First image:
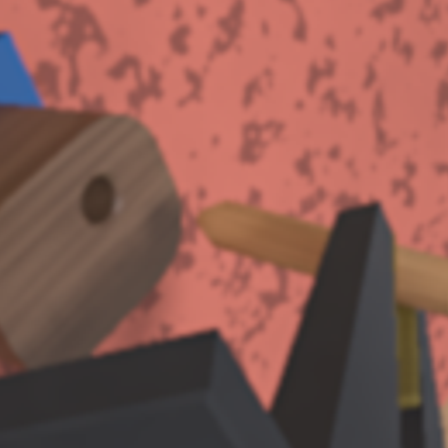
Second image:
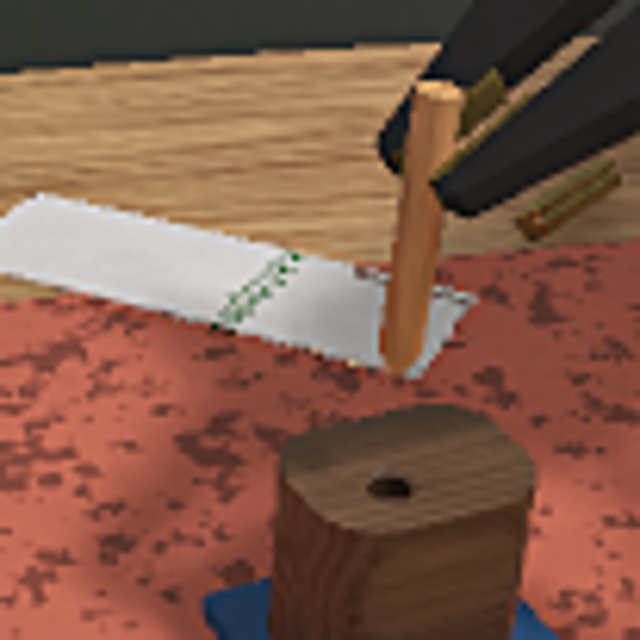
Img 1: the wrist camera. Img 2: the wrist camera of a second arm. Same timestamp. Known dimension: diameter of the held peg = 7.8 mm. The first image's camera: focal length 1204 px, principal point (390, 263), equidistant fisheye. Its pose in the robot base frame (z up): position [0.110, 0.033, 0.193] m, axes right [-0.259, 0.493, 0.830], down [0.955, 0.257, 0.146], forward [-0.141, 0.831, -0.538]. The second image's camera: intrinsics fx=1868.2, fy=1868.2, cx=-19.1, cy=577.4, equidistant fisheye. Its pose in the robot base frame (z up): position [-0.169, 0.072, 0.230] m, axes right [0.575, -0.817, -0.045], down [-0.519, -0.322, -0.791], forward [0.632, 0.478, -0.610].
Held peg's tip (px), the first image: (203, 218)
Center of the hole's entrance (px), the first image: (102, 200)
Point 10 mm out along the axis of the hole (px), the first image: (143, 207)
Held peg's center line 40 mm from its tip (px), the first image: (404, 275)
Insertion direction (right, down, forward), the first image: [-0.83, -0.15, 0.54]
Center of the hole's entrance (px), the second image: (390, 485)
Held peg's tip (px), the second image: (396, 372)
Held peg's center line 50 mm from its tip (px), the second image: (438, 94)
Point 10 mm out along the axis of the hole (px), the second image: (395, 437)
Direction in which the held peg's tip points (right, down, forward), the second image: [-0.03, 0.82, 0.57]
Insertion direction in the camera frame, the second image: [0.04, 0.79, 0.61]
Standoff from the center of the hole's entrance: 22.9 mm
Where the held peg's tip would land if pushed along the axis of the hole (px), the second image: (385, 483)
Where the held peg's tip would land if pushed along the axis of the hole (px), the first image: (105, 202)

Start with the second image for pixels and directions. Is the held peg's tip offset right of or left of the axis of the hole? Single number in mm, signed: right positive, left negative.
-0.8

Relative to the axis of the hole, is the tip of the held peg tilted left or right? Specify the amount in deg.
Left, 3.7°

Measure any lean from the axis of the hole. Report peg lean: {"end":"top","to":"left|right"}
{"end":"top","to":"right"}

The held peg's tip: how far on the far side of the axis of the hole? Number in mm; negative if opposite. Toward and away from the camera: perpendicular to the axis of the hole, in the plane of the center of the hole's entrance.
0.3

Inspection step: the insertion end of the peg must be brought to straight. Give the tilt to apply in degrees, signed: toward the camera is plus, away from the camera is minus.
-3.8°

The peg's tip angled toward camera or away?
toward
